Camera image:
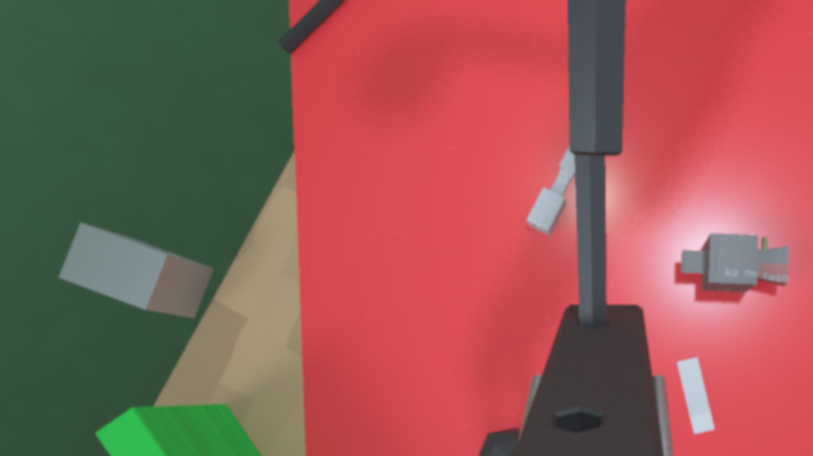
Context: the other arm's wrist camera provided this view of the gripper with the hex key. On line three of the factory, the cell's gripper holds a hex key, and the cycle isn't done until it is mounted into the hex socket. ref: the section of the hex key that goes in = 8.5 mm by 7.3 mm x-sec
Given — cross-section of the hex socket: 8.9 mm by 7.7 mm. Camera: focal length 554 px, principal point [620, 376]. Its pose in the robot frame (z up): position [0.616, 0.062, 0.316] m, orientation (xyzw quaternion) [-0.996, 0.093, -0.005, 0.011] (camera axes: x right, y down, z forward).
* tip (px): [596, 154]
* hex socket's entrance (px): [578, 418]
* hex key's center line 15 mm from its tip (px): [597, 30]
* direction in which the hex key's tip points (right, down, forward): [-0.03, 0.90, 0.44]
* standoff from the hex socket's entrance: 42.8 mm
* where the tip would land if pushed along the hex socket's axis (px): [600, 422]
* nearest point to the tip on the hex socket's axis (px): [569, 154]
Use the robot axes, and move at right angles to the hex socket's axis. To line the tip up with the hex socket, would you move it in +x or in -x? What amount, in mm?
-x, 3.8 mm
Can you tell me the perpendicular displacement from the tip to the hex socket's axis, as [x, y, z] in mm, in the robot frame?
[-3.8, 1.3, -1.4]
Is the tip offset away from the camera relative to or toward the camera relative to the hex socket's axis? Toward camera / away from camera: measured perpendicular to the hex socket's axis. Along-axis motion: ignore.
toward
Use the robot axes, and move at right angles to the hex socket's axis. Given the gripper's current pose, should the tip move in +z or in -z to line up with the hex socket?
-z
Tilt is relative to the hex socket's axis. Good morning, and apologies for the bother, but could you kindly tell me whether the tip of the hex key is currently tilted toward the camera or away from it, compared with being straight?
Away
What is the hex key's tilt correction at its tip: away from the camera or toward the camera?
The tip needs 4° toward the camera.
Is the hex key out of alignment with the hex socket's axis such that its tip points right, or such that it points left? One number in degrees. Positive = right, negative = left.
-1
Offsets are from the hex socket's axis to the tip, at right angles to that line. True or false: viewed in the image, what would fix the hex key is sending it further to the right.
False
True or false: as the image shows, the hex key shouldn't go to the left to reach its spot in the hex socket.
False
